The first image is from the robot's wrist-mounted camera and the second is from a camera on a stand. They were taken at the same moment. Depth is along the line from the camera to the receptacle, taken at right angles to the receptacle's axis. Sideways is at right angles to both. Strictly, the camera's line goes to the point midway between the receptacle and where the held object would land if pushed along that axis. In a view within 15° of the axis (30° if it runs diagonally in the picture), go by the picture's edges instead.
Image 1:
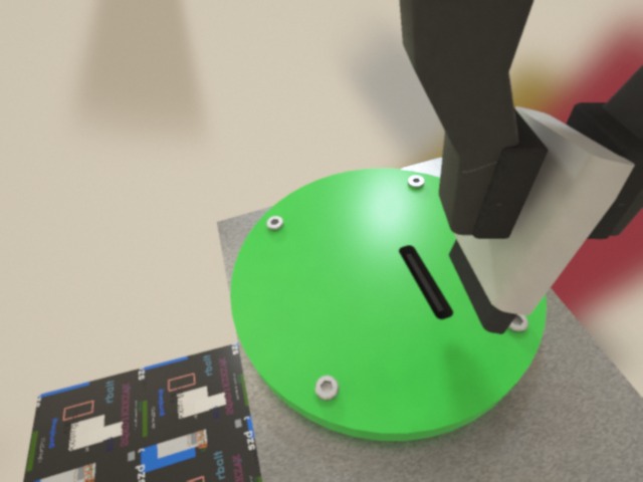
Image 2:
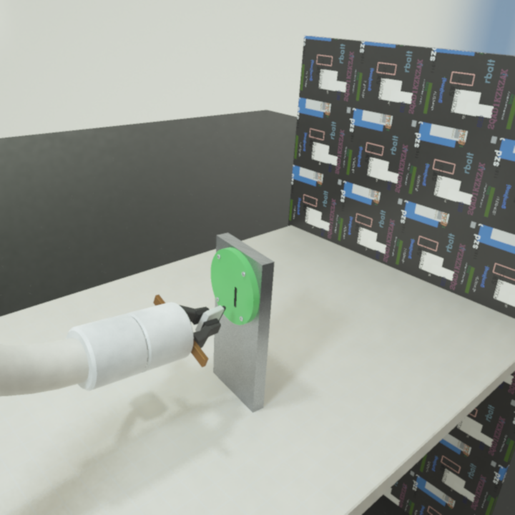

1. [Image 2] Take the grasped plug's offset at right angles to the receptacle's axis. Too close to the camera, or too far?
Too far.

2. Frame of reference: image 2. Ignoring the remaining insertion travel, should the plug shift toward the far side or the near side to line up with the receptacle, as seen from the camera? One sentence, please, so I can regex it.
It should shift toward the near side.

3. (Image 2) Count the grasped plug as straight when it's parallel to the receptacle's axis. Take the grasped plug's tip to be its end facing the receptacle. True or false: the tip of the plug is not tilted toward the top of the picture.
False

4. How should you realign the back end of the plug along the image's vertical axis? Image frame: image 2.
Tilt it up

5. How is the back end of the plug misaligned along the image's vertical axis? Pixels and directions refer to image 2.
Tilted down

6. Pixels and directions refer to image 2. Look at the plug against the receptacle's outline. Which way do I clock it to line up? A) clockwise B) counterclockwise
B

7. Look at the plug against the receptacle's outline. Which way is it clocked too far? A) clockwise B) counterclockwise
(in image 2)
A

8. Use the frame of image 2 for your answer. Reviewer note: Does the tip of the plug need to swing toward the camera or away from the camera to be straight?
The tip needs to swing 24° toward the camera.

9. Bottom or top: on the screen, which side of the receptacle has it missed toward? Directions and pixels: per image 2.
bottom

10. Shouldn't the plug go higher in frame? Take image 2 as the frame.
Yes
